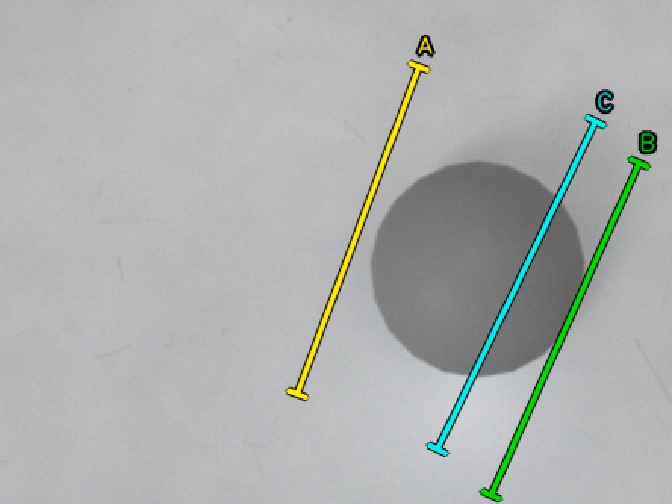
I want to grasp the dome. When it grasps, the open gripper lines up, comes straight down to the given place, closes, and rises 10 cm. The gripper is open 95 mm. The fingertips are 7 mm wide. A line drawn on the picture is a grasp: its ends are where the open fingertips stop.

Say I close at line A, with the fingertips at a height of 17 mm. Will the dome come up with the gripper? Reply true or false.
false
